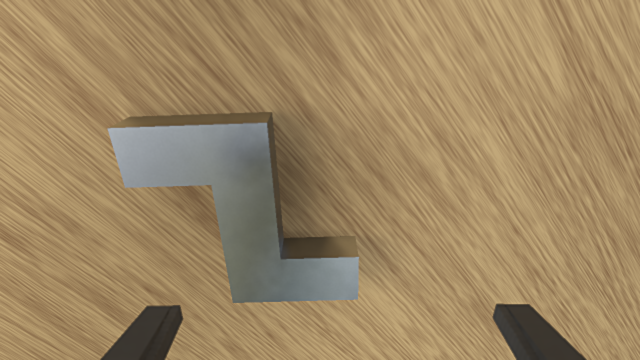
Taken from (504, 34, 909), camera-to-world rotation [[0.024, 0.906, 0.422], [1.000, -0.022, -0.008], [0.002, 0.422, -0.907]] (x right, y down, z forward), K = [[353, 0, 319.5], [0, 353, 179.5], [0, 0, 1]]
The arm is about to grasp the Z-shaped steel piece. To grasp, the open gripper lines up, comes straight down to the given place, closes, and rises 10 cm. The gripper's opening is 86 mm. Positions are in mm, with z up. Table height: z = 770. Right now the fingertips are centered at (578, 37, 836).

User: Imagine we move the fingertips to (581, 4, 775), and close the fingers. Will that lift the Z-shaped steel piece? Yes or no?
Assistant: Yes

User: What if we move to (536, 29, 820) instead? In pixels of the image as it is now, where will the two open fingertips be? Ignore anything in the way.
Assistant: (142, 146) and (466, 145)

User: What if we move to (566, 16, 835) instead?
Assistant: (93, 275) and (420, 274)

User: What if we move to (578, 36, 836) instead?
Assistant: (179, 311) and (489, 309)

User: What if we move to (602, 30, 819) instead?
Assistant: (192, 326) and (440, 325)

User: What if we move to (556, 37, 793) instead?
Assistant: (212, 173) and (451, 172)
